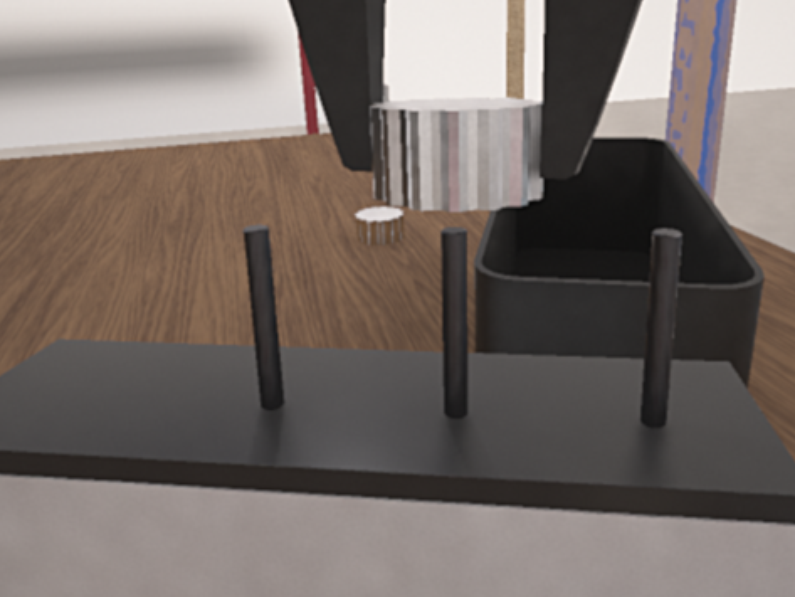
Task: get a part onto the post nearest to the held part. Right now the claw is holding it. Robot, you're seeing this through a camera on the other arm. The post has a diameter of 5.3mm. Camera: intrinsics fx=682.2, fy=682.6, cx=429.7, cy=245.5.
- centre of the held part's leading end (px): (458, 192)
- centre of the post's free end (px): (453, 229)
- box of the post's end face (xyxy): [440, 226, 466, 233]
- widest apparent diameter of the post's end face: 27 px
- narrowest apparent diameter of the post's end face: 7 px
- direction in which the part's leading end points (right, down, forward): [0.02, 0.96, 0.27]
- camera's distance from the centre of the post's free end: 13.6 cm
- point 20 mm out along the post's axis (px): (452, 128)
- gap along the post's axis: 6.7 mm
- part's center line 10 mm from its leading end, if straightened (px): (457, 143)
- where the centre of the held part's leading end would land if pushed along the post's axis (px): (458, 224)
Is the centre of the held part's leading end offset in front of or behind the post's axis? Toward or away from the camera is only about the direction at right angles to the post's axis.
behind
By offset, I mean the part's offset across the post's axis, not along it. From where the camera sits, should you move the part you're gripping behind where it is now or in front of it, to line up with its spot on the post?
In front
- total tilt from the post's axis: 0.0°
